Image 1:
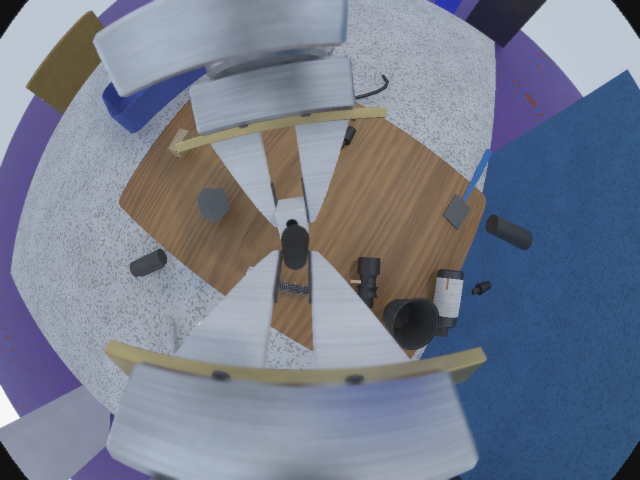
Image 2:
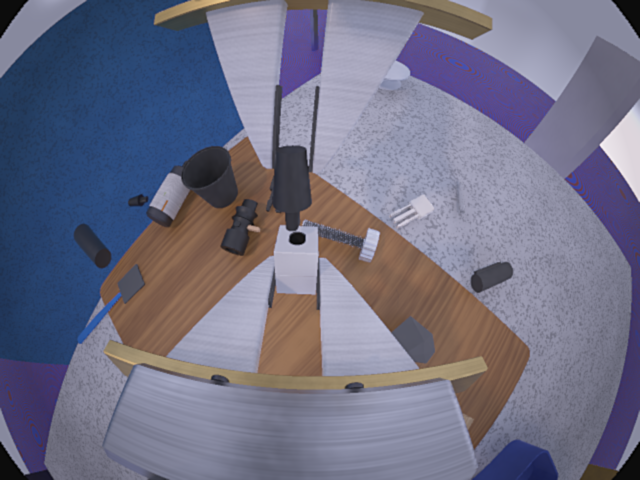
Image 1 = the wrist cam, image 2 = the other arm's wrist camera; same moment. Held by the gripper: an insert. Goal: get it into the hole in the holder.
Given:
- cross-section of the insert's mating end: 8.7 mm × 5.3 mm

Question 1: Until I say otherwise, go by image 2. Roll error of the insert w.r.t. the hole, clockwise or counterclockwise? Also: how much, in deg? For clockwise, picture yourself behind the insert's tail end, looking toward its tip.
Clockwise, 9°
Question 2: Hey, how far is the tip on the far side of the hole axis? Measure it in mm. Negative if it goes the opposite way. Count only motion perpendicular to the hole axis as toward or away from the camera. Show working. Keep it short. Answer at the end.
Image 2: tip at [293, 226], hole at [297, 238]
Image 1: tip at [295, 230], hole at [292, 227]
Let g be the gap along the axis, d the offset away from image 2's camera, and s the offset to the right in image 2
s ≈ -1.9 mm
In image 2 it looks 5.0 mm out along the axis: 0.83 g + 0.55 d + 0.01 s = 5.0
In image 1 it looks 1.9 mm out along the axis: 0.44 g + 0.86 d + 0.27 s = 1.9
Solving: g = 6.3 mm, d = -0.4 mm
=> -0.4
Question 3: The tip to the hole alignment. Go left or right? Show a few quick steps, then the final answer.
Tip at [293, 226], hole at [297, 238]
Gap along the axis ≈ 6.4 mm
Pushed straight in, it lands at [293, 238]
Its miss has a component of 4.3 px left
Scale that way ≈ 2.32 px/mm
Offset = 4.3 / 2.32 = 1.9 mm
=> Right
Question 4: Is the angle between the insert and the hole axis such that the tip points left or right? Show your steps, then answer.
Tip at [293, 226]
30 mm back along its center line: [291, 155]
If it were straight, that would be at [294, 154]
The difference has a component of 2.8 px left
At about 2.8 px/mm, that's 2.8 / 2.8 = 1.0 mm
Its tail end leans asin(1.0 / 30) = 2° that way, so its tip points right
=> Right
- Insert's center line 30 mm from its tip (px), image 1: [295, 256]
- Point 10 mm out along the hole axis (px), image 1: [292, 234]
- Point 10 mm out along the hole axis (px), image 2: [297, 217]
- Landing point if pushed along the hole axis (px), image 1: [295, 225]
